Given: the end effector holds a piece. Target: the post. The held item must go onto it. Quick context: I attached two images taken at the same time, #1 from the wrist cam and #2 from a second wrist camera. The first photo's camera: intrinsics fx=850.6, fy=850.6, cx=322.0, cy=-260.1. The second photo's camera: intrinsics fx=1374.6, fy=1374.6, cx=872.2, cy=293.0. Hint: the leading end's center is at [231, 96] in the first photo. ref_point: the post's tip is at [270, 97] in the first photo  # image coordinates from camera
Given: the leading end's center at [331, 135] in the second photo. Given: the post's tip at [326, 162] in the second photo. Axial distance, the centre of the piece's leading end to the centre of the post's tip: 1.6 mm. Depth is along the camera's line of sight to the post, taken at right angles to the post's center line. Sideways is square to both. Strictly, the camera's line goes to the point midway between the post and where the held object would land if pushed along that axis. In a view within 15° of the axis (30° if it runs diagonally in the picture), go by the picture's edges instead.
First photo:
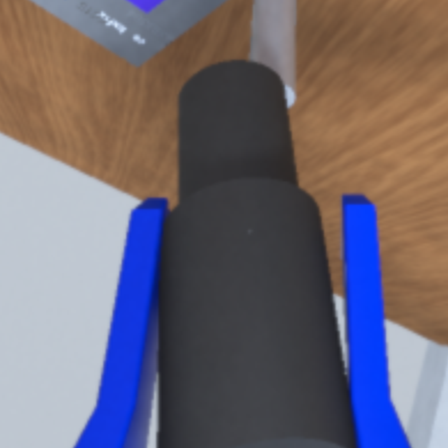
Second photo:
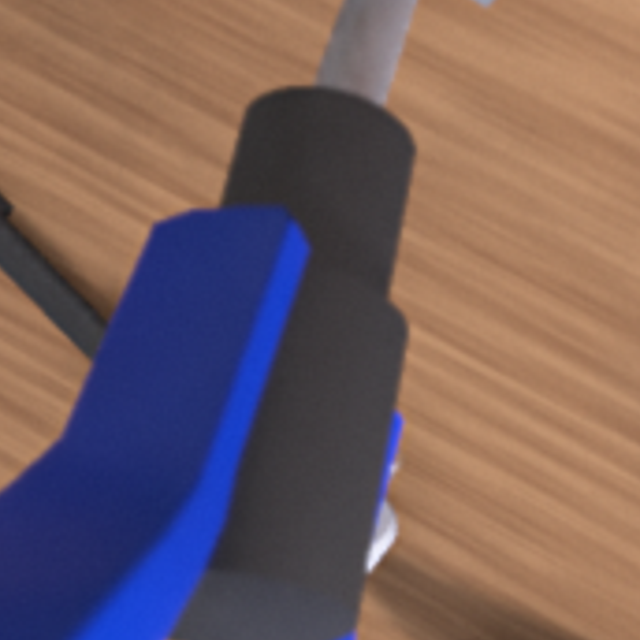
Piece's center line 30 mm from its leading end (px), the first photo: [253, 390]
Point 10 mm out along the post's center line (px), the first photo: [267, 176]
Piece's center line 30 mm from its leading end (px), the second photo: [246, 507]
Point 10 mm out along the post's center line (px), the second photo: [293, 259]
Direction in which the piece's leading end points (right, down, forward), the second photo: [-0.02, -0.86, 0.52]
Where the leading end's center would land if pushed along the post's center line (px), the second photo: [336, 120]
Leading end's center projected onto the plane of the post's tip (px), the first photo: [232, 84]
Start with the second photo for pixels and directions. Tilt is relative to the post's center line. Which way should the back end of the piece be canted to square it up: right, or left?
It should be canted left.
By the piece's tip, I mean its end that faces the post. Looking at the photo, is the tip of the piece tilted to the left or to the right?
To the left.
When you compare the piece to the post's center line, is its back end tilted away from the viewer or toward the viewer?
Away
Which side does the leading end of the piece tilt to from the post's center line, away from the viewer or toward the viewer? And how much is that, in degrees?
Toward, 7°
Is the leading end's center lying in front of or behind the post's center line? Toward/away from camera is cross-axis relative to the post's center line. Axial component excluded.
In front
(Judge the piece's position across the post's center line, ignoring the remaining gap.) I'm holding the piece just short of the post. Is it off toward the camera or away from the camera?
It's off toward the camera.
